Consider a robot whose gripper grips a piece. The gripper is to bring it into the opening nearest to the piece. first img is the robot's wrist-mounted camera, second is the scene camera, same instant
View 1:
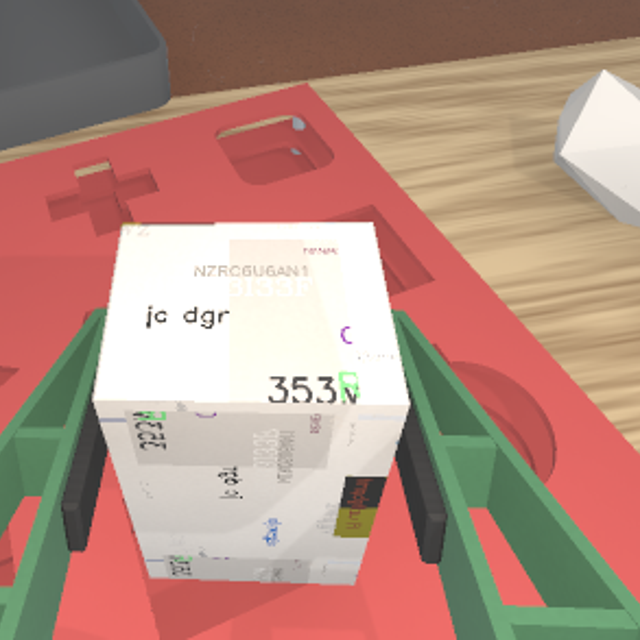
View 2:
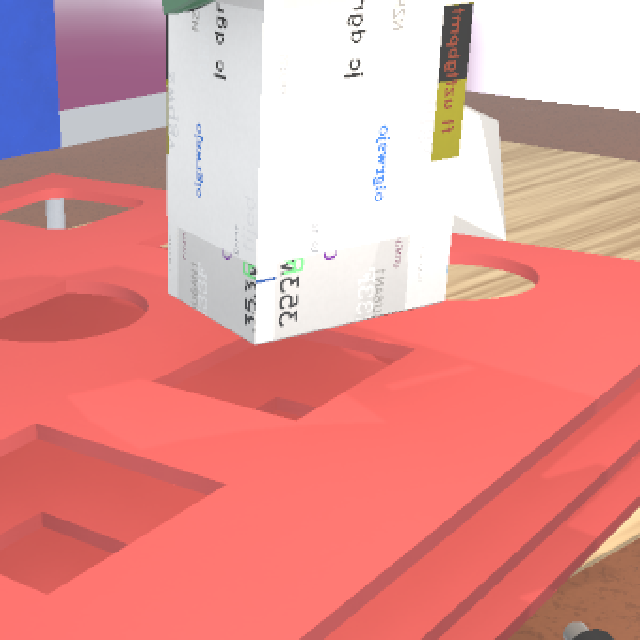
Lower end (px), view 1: [249, 501]
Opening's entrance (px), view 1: [228, 531]
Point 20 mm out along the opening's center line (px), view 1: [226, 488]
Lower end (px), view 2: [303, 298]
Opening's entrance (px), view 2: [286, 365]
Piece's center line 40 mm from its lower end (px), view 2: [314, 50]
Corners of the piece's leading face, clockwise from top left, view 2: [167, 294], [344, 258], [444, 302], [254, 346]
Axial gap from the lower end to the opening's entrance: 10 mm
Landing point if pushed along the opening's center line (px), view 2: [301, 356]
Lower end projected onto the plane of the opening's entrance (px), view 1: [249, 522]

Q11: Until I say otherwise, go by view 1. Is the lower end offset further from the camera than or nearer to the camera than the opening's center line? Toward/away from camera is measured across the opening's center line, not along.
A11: Further

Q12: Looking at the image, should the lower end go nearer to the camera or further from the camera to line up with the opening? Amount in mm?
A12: Nearer, 2 mm

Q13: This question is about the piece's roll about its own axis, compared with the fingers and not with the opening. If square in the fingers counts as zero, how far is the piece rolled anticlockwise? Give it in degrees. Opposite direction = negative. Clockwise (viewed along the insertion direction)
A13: 0

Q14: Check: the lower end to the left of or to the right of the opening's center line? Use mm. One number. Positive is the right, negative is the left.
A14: +4

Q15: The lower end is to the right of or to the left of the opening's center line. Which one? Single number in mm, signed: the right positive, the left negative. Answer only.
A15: +4

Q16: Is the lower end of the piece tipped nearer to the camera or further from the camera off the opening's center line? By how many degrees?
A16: Further, 2°

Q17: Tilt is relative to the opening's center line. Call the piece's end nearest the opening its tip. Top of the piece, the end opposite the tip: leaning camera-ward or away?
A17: Camera-ward

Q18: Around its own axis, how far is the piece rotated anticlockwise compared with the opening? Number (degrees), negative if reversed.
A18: -23

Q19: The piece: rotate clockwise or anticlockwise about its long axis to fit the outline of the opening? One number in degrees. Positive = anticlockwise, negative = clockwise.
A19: +23
